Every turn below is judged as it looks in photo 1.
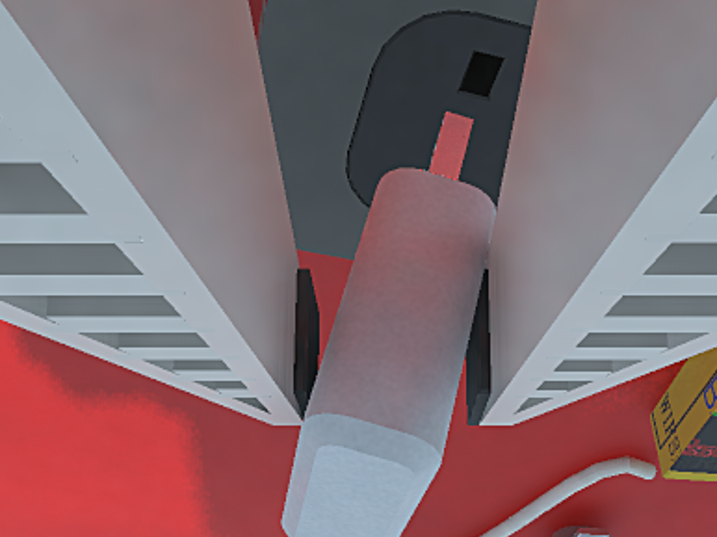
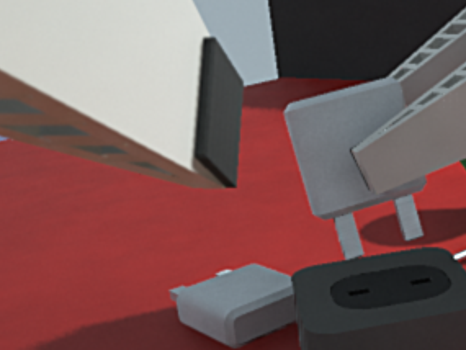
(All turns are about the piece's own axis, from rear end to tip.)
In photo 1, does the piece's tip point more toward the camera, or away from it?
away
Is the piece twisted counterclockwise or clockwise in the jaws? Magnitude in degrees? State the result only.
clockwise, 11°
